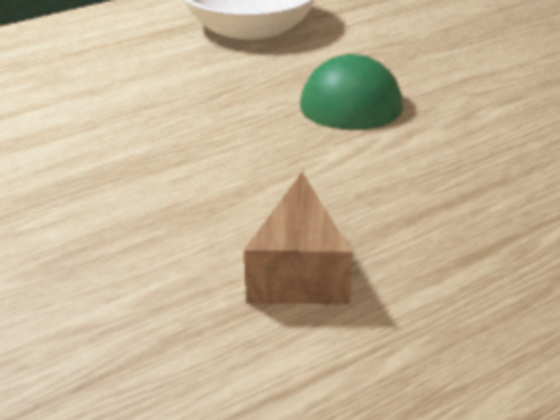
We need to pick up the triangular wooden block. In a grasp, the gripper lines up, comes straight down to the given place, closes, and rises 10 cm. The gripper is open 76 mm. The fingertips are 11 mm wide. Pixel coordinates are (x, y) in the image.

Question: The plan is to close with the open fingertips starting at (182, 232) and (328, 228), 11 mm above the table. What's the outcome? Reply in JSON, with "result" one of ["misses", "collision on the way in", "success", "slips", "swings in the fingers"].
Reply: {"result": "success"}
